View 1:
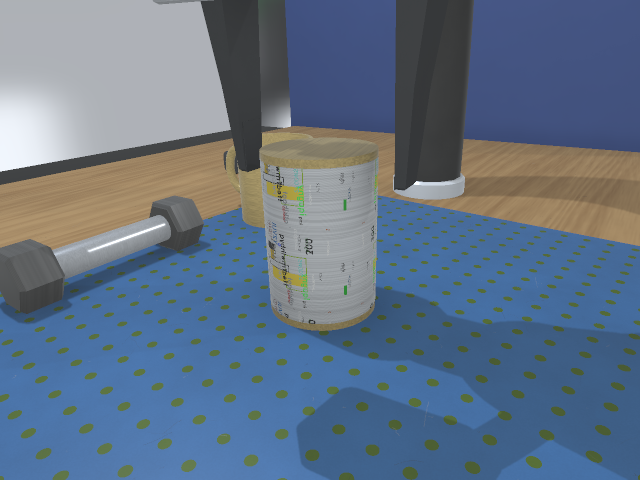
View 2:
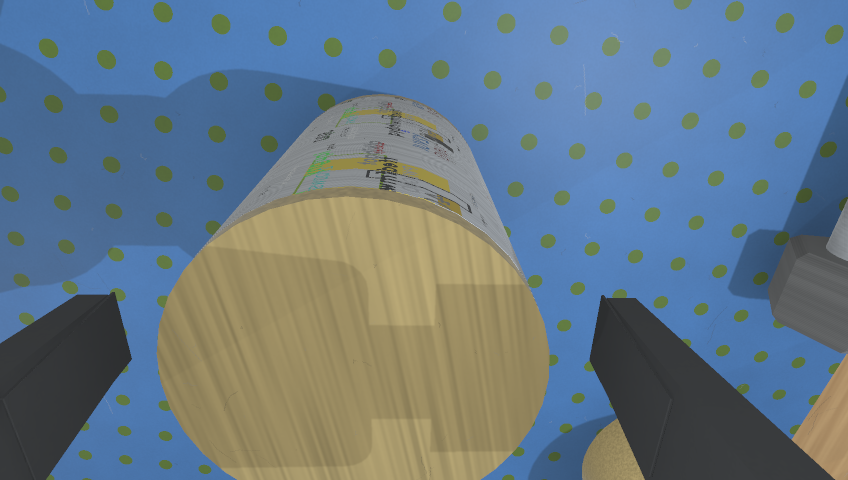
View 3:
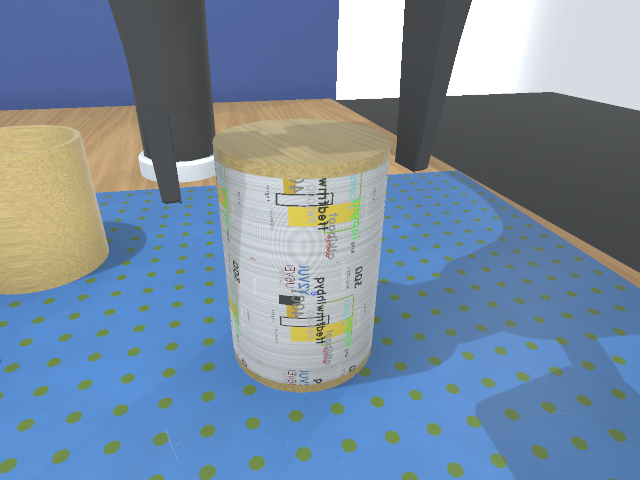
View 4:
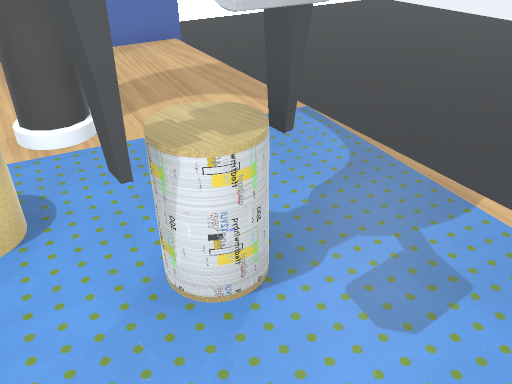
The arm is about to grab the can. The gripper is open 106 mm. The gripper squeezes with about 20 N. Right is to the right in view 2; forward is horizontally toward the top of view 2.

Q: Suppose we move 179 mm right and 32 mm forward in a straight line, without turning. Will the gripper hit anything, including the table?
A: Yes.
